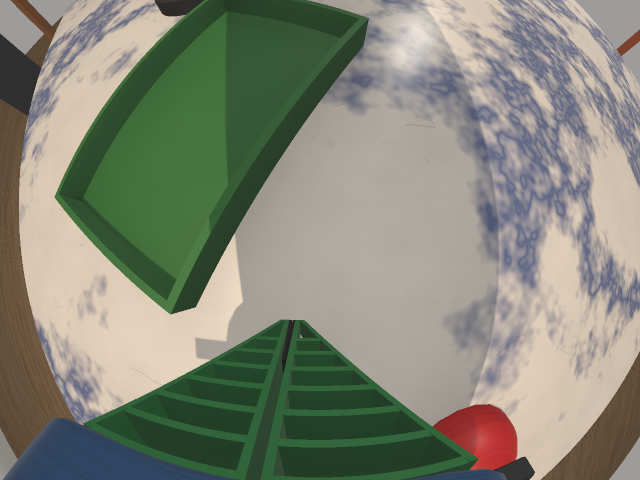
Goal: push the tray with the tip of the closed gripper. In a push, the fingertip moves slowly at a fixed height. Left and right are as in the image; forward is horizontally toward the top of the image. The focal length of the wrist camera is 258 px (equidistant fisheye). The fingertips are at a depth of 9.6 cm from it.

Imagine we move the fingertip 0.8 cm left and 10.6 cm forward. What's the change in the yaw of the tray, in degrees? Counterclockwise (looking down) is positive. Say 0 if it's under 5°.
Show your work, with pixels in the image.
The push goes from (292, 327) to (280, 90).
In the image, it goes mostly up.
The center of mass is at (199, 105). Projected to the push's height, it's at (194, 98).
The push's line passes right of the center of mass.
Pushing up, right of the center of mass, turns it counterclockwise.
Answer: 13

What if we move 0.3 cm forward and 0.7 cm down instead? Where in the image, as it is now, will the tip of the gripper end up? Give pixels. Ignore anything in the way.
(294, 316)
